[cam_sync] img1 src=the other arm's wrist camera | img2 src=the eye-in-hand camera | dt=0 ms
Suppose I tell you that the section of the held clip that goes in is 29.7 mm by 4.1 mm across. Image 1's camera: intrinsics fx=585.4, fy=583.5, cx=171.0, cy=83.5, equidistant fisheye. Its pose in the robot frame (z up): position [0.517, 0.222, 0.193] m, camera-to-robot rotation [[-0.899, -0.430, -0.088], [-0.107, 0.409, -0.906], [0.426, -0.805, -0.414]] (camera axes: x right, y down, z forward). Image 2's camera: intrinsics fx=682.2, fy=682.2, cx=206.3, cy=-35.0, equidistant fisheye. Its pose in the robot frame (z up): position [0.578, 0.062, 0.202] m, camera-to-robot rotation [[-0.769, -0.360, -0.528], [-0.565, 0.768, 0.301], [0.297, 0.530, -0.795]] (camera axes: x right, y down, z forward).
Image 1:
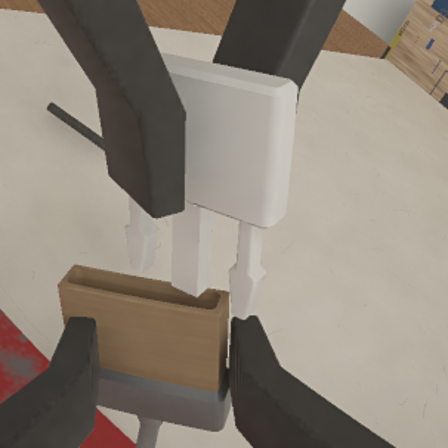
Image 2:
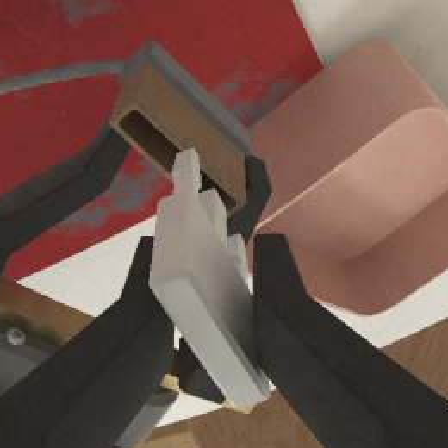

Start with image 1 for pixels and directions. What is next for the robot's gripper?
Tilt the held clip's tail end 2° left, pivoting on its leading end. Twist it 20° counterclockwise, as seen from its tail end. Move the held clip 9 mm left and 3 mm to the far side. Then push it straight in.

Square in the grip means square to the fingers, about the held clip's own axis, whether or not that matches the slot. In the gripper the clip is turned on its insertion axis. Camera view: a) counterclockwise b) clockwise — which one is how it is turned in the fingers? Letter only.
a

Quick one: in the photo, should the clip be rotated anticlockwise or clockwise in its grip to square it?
It should be rotated clockwise in its grip.

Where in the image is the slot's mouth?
(141, 288)

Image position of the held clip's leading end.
(190, 288)

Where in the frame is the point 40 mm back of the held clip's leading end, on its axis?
(196, 89)

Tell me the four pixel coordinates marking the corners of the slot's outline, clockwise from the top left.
(76, 267), (221, 293), (214, 310), (65, 282)

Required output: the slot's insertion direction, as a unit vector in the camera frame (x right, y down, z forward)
[0.03, 0.95, 0.30]

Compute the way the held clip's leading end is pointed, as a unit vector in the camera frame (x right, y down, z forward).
[-0.01, 0.95, 0.31]

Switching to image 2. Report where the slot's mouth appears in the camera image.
(178, 165)

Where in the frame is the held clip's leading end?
(211, 200)

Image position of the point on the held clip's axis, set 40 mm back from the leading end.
(213, 331)

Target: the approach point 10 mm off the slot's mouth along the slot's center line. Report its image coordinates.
(175, 189)

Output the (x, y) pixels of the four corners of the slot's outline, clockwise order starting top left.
(116, 124), (134, 107), (238, 203), (219, 217)

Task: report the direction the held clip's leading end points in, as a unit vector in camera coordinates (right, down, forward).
[0.00, -0.23, 0.97]

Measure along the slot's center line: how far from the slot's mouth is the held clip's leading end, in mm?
2 mm

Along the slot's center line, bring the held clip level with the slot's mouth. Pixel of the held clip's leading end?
(211, 194)

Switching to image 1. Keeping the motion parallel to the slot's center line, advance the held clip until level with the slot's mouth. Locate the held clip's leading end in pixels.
(190, 297)

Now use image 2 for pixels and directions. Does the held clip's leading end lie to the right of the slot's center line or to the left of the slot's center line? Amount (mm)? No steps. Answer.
right, 7 mm

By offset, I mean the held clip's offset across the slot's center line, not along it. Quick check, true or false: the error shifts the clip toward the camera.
False

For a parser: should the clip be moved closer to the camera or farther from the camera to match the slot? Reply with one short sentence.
It should be moved closer to the camera.
